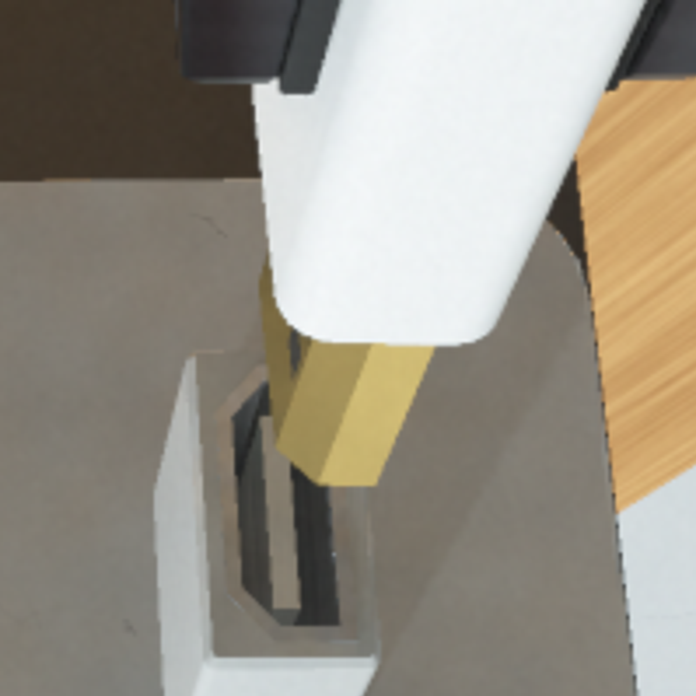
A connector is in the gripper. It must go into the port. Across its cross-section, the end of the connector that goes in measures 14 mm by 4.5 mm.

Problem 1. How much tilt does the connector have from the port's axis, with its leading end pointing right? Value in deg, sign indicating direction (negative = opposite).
-1
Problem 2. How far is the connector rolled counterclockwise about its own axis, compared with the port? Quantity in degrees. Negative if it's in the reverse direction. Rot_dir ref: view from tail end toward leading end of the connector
0
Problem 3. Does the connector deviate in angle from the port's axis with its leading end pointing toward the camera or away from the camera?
Toward
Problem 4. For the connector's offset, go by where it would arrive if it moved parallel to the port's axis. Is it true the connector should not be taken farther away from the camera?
Yes
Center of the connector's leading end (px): (311, 369)
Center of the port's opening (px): (283, 501)
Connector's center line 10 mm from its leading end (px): (377, 185)
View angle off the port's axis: 37°
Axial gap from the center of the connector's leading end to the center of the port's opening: 7.0 mm
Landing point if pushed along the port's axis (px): (279, 464)
